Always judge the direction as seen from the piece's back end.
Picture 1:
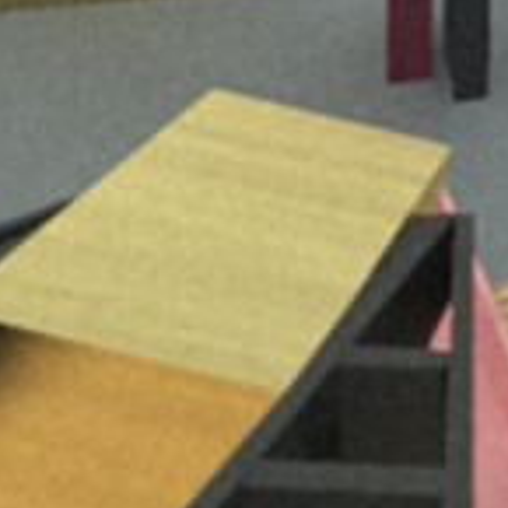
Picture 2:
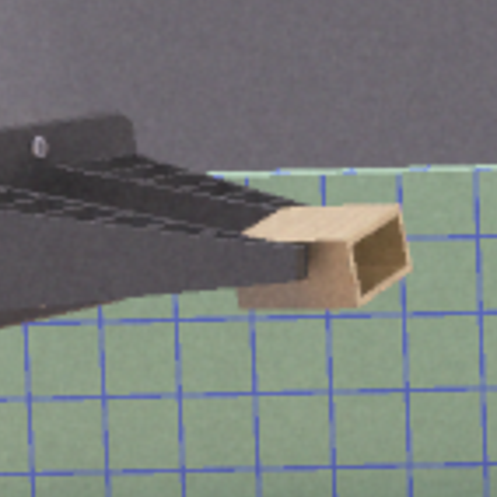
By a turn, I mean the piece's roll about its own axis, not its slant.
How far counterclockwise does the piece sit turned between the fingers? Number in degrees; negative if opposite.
-12
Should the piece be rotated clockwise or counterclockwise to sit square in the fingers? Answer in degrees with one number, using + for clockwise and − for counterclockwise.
-12
